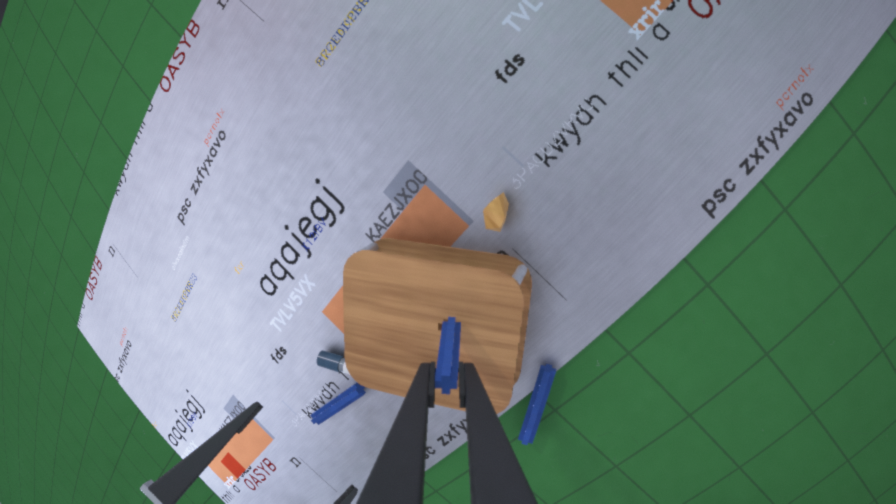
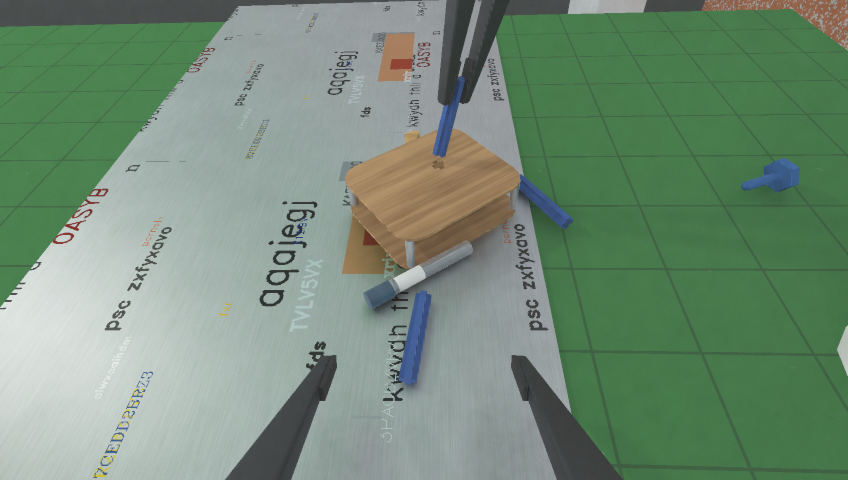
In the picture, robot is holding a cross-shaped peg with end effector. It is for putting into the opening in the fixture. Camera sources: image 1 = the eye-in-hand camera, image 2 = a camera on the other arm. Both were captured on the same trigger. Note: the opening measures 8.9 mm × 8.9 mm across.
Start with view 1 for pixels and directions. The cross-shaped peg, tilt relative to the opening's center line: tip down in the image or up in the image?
Up
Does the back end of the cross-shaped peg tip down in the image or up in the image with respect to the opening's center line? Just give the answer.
Down
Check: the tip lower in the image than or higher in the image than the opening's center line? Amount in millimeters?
Higher, 4.1 mm
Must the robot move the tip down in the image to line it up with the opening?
Yes
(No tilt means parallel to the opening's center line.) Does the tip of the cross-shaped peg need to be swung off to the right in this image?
Yes.
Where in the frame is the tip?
[451, 324]
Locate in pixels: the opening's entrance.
[447, 328]
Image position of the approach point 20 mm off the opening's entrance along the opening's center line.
[432, 346]
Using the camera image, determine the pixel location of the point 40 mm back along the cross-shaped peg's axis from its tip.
[447, 373]
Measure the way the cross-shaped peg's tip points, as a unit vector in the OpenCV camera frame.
[0.05, -0.30, 0.95]
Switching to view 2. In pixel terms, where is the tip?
[439, 153]
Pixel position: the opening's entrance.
[439, 164]
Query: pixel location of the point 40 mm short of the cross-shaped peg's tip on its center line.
[454, 91]
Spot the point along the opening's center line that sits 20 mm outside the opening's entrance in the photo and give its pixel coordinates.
[438, 137]
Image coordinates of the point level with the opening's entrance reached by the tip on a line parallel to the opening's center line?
[439, 159]
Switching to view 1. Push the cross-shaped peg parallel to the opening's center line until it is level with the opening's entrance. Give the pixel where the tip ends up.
[454, 321]
